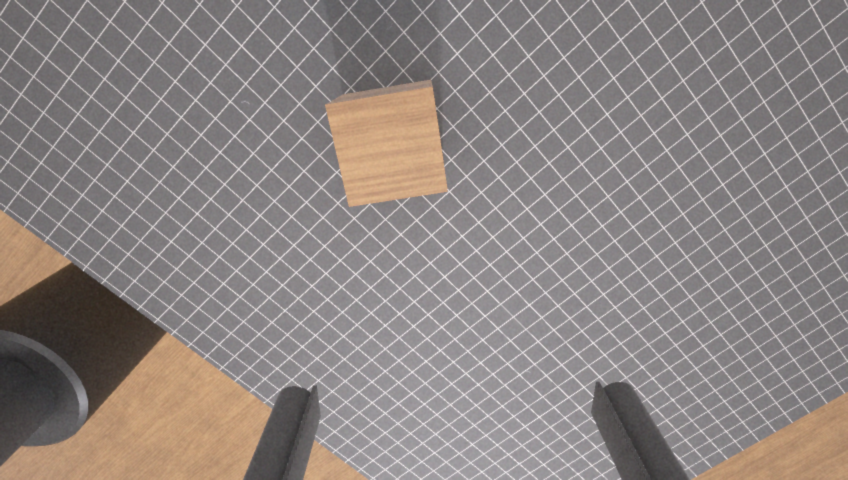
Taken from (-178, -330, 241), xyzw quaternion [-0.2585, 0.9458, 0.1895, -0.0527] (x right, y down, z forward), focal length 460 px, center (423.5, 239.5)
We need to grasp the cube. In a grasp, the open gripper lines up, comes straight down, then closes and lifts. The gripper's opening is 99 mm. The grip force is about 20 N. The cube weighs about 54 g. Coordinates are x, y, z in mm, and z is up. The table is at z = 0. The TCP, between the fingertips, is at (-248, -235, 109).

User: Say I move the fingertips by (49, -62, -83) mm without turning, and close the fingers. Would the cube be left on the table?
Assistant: No
